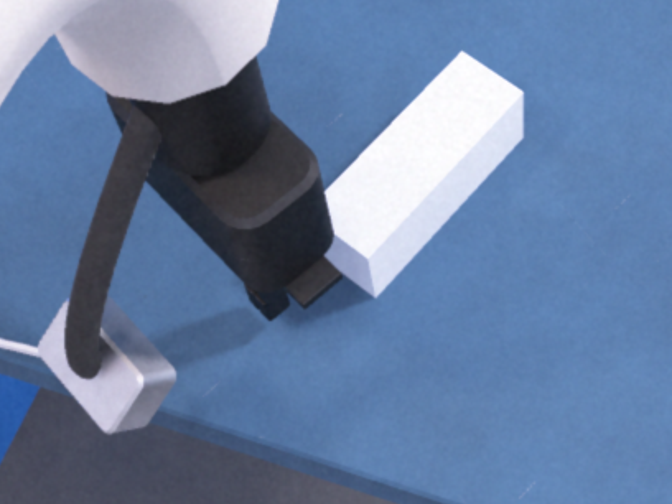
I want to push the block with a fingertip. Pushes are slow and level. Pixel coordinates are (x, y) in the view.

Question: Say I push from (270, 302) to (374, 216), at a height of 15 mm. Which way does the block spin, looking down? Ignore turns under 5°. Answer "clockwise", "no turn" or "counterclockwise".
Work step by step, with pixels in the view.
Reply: In the view, it goes mostly right.
The center of mass is at (419, 172). Projected to the push's height, it's at (420, 180).
The push's line passes through the center of mass.
Pushing right, through the center of mass, slides it with almost no turn.
Answer: no turn
